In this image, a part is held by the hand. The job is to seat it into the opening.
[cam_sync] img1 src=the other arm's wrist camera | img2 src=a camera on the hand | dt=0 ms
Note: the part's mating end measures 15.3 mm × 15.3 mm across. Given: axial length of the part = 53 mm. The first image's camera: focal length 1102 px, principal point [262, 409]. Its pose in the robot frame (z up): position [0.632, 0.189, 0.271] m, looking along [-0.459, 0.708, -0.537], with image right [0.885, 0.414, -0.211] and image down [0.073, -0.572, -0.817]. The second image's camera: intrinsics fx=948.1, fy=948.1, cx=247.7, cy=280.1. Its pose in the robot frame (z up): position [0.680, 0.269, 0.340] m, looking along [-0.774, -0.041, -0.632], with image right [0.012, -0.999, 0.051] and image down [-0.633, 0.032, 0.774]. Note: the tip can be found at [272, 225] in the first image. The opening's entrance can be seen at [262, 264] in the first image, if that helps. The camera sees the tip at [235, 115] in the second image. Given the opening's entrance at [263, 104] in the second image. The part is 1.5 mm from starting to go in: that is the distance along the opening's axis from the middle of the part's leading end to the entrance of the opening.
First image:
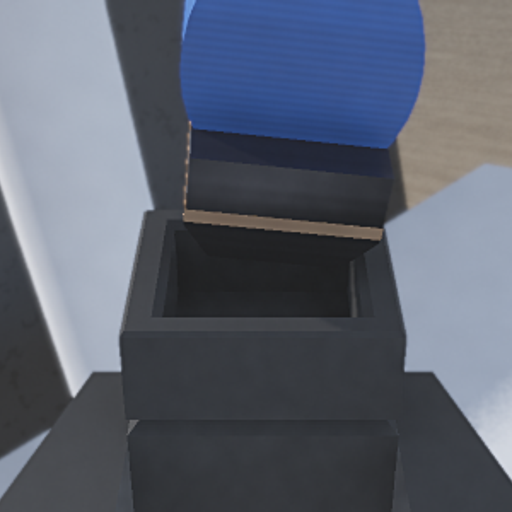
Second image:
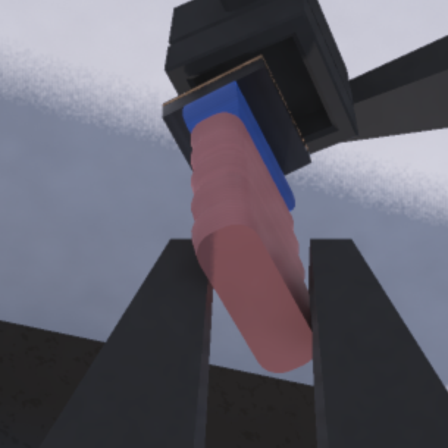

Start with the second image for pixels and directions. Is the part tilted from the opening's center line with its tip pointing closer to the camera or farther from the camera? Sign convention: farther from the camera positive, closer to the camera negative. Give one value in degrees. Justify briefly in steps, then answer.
If it were straight, the part would be seen about 29° from end-on
It's seen about 20° from end-on
Its back end leans 29 - 20 = 9° closer to the camera, so its tip points farther from the camera
=> 9
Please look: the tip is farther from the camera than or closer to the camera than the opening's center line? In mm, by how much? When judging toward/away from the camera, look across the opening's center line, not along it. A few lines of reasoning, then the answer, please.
The second image: tip at [235, 115], opening at [263, 104]
The first image: tip at [272, 225], opening at [262, 264]
Let g be the gap along the axis, d the offset away from the second image's camera, and s the offset to the right in the second image
s ≈ -4.2 mm
In the second image it looks 1.4 mm out along the axis: 0.47 g + 0.88 d + 0.03 s = 1.4
In the first image it looks 3.3 mm out along the axis: 0.88 g + 0.19 d - 0.43 s = 3.3
Solving: g = 1.5 mm, d = 0.9 mm
=> farther, 0.9 mm
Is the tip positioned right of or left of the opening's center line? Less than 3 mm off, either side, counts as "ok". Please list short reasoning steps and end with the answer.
Tip at [235, 115], opening at [263, 104]
Gap along the axis ≈ 1.5 mm
Pushed straight in, it lands at [235, 110]
Its miss has a component of 28.8 px left
Scale that way ≈ 6.82 px/mm
Offset = 28.8 / 6.82 = 4.2 mm
=> left
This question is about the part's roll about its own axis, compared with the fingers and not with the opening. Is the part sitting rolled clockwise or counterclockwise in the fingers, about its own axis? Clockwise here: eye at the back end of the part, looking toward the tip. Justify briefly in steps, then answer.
Across its tip, its midline runs from [201, 132] to [268, 99]
Square in the fingers, that would run from [197, 116] to [272, 114]
So it's rolled about 26° counterclockwise
=> counterclockwise
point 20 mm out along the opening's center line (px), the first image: [262, 17]
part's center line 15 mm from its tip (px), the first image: [298, 58]
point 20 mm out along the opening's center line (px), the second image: [265, 179]
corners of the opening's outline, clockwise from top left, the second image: [192, 80], [292, 38], [333, 128], [237, 165]
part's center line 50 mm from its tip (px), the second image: [256, 285]
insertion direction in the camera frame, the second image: [0.00, -0.63, 0.78]
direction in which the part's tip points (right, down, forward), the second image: [-0.06, -0.49, 0.87]
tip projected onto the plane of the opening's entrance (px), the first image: [272, 241]
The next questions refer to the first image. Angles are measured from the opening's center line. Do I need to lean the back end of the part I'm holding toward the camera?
No.
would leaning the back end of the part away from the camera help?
yes
